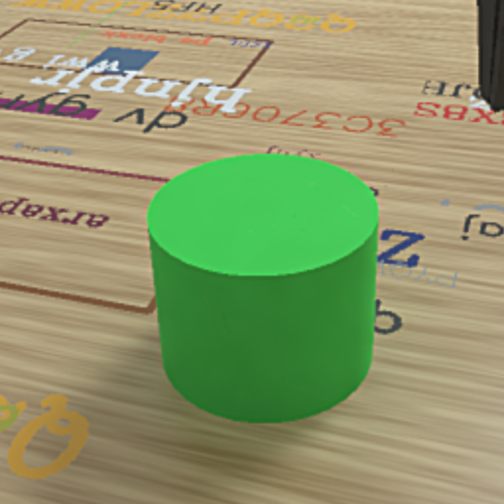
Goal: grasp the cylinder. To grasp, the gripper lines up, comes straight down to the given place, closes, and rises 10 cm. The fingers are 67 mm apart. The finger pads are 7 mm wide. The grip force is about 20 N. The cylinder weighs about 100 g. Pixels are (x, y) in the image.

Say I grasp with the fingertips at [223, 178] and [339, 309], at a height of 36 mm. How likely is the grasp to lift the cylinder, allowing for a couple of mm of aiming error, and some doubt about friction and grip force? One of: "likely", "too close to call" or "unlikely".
likely
